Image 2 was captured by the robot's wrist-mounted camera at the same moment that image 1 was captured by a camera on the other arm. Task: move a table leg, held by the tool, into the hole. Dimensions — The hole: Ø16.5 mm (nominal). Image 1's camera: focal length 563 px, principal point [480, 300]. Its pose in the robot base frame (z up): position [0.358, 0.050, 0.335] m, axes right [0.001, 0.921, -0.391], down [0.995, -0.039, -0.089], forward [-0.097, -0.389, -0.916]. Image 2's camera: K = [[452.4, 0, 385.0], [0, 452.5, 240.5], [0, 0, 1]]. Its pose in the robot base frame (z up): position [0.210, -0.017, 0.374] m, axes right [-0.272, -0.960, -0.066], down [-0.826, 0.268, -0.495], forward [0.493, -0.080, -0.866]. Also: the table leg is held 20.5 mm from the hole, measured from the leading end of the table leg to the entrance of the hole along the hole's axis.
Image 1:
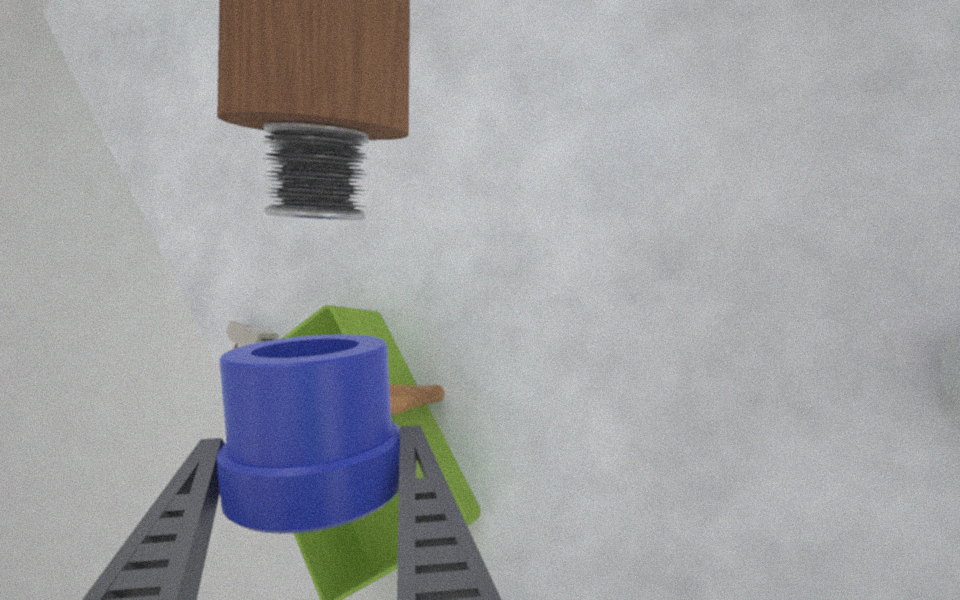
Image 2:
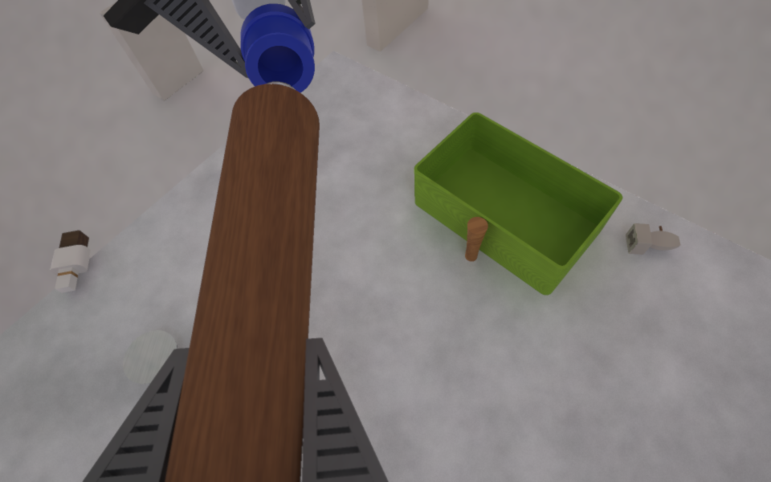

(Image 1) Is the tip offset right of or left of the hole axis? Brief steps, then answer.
Tip at [316, 217], hole at [306, 347]
Gap along the axis ≈ 20.5 mm
Pushed straight in, it lands at [324, 346]
Its miss has a component of 18.4 px right
Scale that way ≈ 6.52 px/mm
Offset = 18.4 / 6.52 = 2.8 mm
So: Right
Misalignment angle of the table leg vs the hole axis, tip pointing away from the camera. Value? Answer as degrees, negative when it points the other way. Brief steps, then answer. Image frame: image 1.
Tip at [316, 217]
30 mm back along its center line: [318, 13]
If it were straight, that would be at [302, 17]
The difference has a component of 7.0 px towards the camera
At about 2.65 px/mm, that's 7.0 / 2.65 = 2.6 mm
Its back end leans asin(2.6 / 30) = 5° that way, so its tip points away from the camera
So: 5
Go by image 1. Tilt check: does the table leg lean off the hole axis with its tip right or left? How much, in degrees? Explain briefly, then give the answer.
Tip at [316, 217]
30 mm back along its center line: [318, 13]
If it were straight, that would be at [302, 17]
The difference has a component of 16.3 px right
At about 6.97 px/mm, that's 16.3 / 6.97 = 2.3 mm
Its back end leans asin(2.3 / 30) = 4° that way, so its tip points left
So: Left, 4°
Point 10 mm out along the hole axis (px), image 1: [302, 284]
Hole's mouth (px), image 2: [280, 67]
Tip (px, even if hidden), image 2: [278, 101]
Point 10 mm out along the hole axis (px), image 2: [282, 80]
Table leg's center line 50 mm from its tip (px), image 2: [267, 199]
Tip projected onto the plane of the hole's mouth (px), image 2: [275, 73]
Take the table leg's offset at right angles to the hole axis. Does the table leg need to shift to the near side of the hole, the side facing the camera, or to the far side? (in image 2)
near
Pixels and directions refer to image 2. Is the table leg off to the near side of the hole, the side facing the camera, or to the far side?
far
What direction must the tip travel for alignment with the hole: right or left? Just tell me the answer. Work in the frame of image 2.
Right
